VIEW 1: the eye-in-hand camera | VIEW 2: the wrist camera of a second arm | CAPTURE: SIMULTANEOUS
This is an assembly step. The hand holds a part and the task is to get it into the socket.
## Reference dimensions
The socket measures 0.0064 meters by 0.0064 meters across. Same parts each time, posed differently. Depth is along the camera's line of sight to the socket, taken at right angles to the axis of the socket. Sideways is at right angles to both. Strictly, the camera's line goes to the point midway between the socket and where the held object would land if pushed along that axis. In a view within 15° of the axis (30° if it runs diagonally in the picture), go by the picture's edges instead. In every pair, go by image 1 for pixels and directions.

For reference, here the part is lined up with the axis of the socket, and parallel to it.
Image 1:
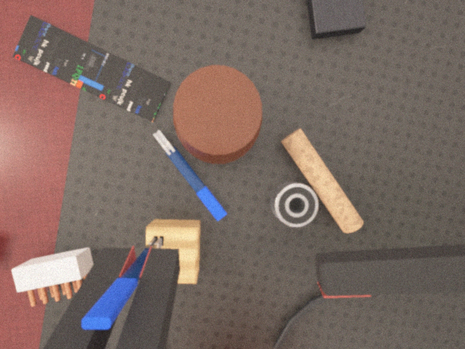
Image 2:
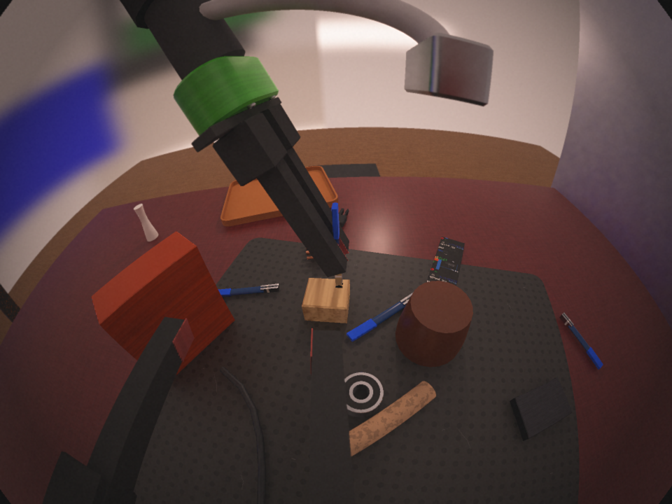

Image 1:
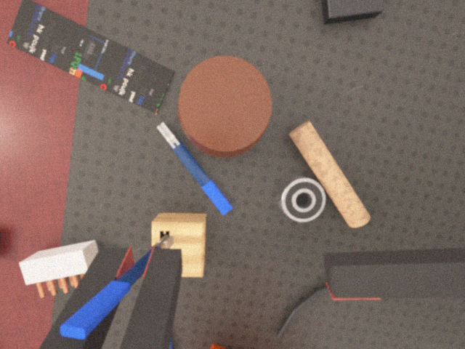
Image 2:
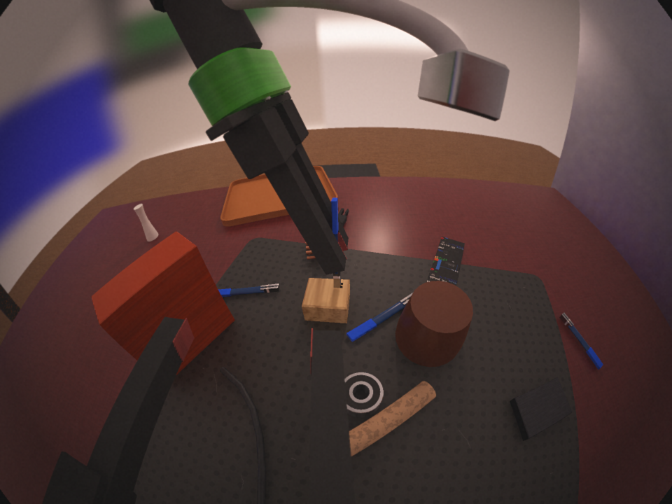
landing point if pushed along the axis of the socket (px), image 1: (170,237)
